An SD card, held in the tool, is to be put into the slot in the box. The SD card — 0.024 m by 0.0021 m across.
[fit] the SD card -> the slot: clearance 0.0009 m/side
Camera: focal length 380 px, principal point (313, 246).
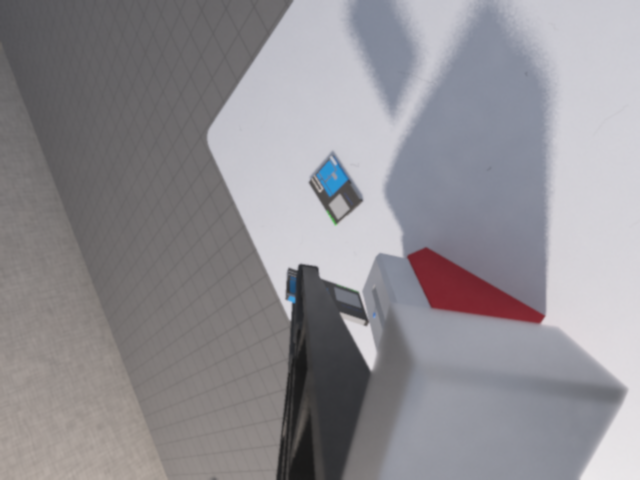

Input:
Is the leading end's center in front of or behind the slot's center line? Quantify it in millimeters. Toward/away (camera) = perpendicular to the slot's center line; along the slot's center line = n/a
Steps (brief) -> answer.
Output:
Leading end at (363, 307), slot at (378, 306)
Gap along the axis ≈ 6.9 mm
Pushed straight in, it lands at (379, 311)
Its miss has a component of 1.8 px toward the viewer
Scale that way ≈ 0.86 px/mm
Offset = 1.8 / 0.86 = 2.1 mm
Answer: In front, 2.1 mm
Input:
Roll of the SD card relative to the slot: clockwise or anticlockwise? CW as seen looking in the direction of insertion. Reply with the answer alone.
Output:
Anticlockwise
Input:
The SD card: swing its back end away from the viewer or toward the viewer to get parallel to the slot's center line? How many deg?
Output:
Away, 2°
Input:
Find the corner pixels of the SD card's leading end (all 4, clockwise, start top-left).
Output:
(359, 291), (369, 322), (367, 326), (357, 295)
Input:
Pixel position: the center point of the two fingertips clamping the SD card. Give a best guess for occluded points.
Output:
(305, 285)
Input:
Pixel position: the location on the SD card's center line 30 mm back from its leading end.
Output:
(291, 283)
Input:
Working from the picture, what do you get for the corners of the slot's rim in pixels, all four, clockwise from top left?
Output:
(374, 283), (386, 323), (382, 331), (371, 291)
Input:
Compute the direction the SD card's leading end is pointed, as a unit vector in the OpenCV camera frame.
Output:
[0.93, 0.33, 0.17]
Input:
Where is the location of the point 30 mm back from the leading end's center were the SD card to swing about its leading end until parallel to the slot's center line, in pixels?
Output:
(288, 293)
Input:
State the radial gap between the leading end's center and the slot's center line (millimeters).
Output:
2.8 mm
